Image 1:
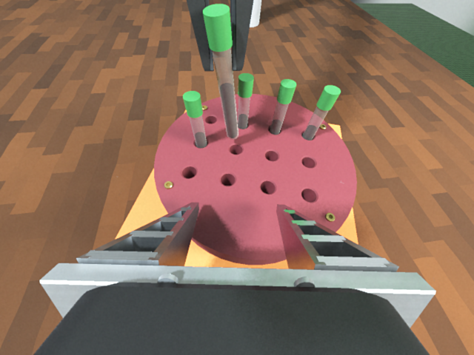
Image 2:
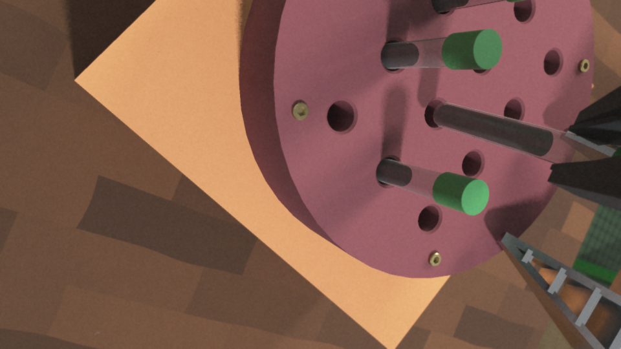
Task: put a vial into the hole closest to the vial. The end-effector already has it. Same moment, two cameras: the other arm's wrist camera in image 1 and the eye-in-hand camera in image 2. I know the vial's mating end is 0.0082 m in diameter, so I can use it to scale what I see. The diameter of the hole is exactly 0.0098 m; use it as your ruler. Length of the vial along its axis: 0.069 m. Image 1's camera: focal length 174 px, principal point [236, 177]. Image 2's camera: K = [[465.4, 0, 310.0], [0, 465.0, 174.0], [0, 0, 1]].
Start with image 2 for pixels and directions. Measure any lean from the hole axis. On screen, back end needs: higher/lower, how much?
Higher, 7°

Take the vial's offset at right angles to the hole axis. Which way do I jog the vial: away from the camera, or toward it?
away

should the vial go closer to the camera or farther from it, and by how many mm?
farther from the camera, 5.6 mm
